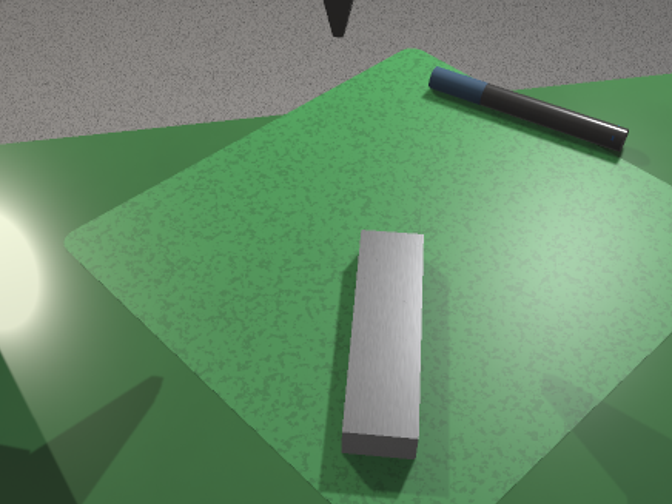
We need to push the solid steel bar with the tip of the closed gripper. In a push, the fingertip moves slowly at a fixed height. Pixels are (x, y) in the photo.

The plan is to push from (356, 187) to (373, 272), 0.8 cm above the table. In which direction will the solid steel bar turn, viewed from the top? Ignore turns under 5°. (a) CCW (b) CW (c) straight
c
